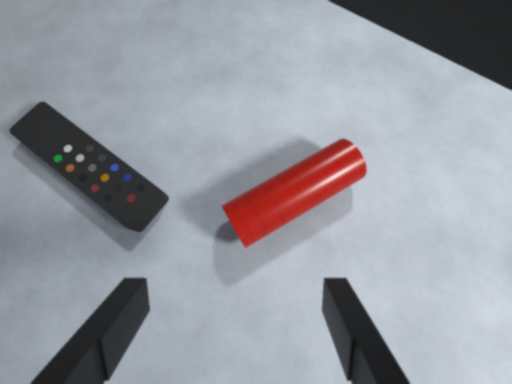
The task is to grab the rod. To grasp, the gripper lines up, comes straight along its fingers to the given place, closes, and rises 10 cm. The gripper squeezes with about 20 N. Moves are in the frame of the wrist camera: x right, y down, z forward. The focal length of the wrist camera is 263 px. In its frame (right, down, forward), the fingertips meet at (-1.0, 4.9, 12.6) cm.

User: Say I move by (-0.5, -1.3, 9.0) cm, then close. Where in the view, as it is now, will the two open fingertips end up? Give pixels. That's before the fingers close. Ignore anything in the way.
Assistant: (187, 236) and (288, 236)

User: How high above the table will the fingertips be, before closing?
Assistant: 2.1 cm

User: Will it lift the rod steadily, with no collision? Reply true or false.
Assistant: false

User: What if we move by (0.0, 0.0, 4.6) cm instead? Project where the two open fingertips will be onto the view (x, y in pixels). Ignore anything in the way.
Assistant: (177, 266) and (304, 266)

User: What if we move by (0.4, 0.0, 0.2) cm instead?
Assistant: (157, 292) and (328, 292)
